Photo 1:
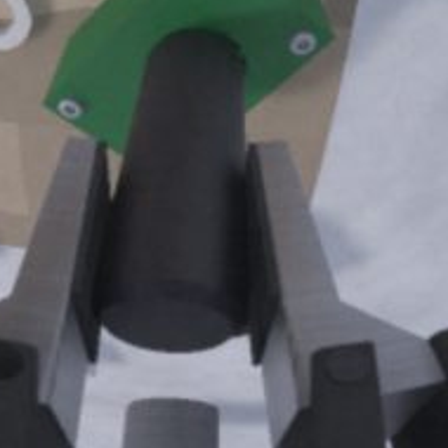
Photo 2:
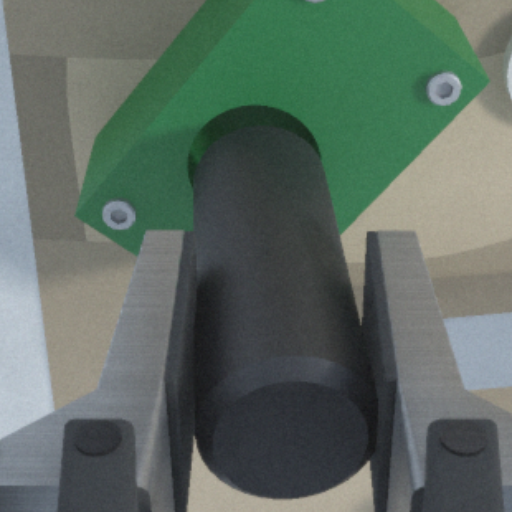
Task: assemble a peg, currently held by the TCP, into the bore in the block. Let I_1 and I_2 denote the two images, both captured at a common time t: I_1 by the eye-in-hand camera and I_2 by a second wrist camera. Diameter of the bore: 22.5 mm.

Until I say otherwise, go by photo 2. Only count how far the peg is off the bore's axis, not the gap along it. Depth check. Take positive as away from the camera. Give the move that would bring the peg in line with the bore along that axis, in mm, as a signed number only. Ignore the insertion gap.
-1.6
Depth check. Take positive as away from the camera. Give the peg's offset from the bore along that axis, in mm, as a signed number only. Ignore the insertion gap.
+1.6
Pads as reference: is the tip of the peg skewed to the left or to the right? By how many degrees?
Left, 4°
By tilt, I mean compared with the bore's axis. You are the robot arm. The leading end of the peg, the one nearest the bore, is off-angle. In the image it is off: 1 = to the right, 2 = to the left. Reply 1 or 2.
2
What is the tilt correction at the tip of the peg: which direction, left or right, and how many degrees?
Right, 2°
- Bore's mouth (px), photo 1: [197, 68]
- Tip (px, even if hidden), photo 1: [194, 67]
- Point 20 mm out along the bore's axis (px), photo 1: [195, 127]
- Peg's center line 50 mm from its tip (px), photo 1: [175, 252]
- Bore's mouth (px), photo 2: [254, 166]
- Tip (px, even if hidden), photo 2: [259, 180]
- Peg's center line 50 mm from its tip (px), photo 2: [281, 367]
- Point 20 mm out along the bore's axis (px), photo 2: [256, 226]
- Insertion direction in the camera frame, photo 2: [-0.04, -0.50, 0.86]
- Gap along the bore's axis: 1.9 mm
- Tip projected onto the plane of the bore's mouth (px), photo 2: [258, 175]
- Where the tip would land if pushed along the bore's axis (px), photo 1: [194, 62]
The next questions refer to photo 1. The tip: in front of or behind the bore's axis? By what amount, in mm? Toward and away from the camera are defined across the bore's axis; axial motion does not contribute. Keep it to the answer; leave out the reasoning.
In front, 1.6 mm
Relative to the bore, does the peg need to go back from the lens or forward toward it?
Back from the lens, 1.6 mm.
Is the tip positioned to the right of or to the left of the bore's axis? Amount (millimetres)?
Left, 0.7 mm
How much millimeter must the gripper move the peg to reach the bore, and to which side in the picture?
0.7 mm to the right
